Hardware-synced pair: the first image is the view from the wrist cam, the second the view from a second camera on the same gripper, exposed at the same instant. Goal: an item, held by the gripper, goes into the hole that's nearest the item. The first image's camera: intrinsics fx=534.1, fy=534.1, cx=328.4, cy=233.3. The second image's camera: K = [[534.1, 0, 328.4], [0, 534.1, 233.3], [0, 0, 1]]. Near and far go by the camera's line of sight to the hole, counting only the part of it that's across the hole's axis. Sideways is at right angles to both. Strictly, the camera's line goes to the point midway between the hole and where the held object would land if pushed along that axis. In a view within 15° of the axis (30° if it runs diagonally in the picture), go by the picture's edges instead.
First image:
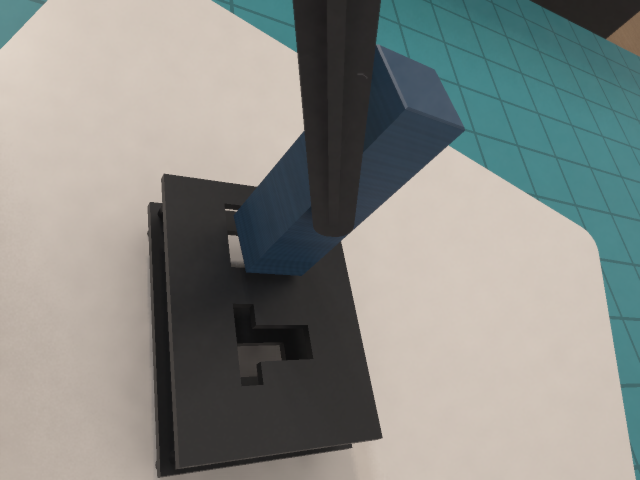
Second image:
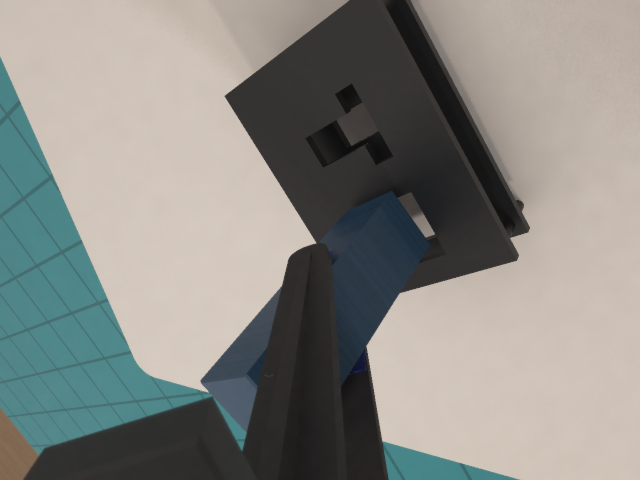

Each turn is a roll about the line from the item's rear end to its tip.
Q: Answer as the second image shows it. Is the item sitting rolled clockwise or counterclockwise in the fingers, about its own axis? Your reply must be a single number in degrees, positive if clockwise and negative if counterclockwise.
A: -15.3
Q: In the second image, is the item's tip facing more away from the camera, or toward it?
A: Away
